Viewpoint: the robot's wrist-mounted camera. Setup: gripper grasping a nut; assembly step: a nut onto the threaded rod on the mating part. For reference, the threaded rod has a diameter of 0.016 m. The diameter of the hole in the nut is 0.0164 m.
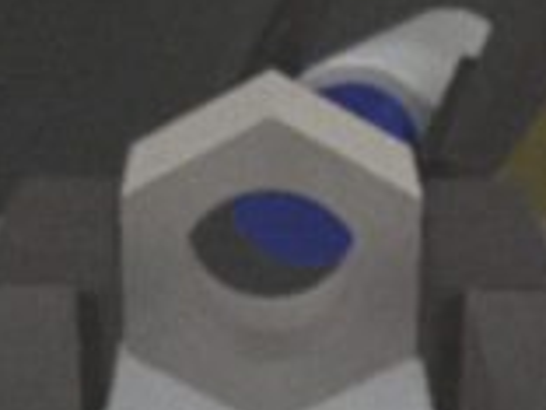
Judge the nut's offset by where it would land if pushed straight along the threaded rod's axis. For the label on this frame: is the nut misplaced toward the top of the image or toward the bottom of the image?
Bottom
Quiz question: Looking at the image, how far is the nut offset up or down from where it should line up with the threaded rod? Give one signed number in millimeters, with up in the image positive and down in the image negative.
-1 mm
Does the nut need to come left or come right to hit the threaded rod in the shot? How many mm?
Right, 1 mm
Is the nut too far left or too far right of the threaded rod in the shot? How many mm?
Left, 1 mm
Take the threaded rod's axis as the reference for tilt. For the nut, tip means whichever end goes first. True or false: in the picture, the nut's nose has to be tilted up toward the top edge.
False
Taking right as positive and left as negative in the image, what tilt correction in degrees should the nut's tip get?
14.3°
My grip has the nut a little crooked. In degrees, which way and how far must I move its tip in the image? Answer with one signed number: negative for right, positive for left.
-14.3°
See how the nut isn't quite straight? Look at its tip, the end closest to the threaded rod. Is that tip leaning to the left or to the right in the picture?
Left
